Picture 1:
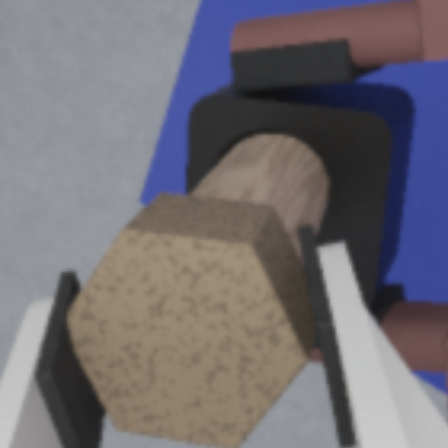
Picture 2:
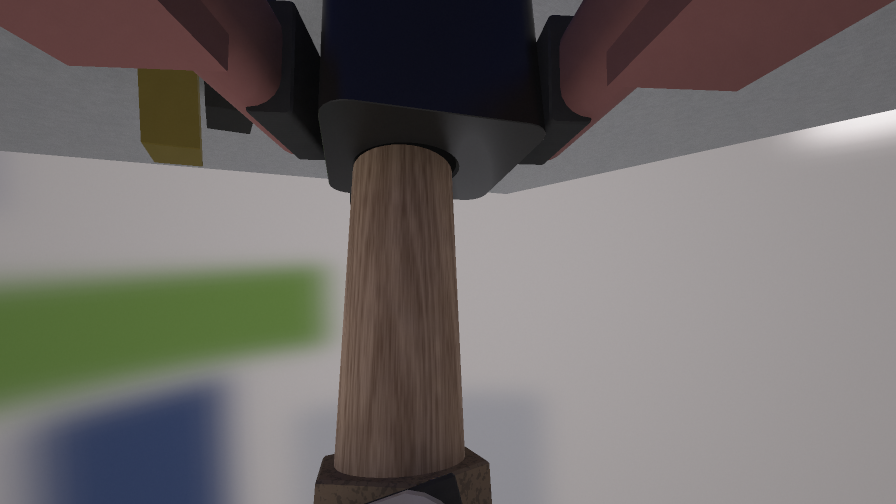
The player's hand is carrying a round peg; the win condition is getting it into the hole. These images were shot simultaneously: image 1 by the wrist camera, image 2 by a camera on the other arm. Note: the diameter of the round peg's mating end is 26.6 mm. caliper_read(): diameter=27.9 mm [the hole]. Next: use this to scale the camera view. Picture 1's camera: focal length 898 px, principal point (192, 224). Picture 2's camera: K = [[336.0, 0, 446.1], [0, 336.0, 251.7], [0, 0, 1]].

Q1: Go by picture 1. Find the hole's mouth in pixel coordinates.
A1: (268, 190)
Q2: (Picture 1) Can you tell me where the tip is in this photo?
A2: (271, 189)
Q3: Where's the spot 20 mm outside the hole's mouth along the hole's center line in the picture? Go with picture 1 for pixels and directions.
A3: (242, 215)
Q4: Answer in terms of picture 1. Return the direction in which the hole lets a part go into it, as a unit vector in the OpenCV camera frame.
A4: [0.36, -0.30, 0.88]
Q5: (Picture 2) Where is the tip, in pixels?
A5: (403, 174)
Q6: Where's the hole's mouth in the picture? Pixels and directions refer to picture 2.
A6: (406, 169)
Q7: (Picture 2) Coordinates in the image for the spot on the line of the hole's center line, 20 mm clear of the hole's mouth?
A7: (407, 238)
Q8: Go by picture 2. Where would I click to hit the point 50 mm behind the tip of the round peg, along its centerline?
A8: (401, 367)
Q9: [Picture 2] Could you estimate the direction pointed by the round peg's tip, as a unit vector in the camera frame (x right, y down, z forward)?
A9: [-0.04, -0.95, 0.32]
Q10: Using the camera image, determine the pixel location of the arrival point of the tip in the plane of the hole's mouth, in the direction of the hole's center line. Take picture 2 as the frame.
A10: (403, 166)
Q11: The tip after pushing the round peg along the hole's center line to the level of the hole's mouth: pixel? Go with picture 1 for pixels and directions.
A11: (274, 186)
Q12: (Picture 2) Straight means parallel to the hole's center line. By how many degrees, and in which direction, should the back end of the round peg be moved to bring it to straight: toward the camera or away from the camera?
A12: 8°, away from the camera
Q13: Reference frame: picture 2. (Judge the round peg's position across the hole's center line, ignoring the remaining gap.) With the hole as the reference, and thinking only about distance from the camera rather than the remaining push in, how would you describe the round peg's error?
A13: Closer to the camera than the target
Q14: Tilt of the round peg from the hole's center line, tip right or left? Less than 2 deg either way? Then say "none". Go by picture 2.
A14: none
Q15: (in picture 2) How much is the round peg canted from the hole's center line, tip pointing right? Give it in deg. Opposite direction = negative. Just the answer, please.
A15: 1
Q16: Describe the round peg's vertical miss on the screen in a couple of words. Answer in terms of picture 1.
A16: Too far up
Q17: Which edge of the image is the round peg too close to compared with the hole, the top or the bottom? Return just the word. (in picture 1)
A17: top
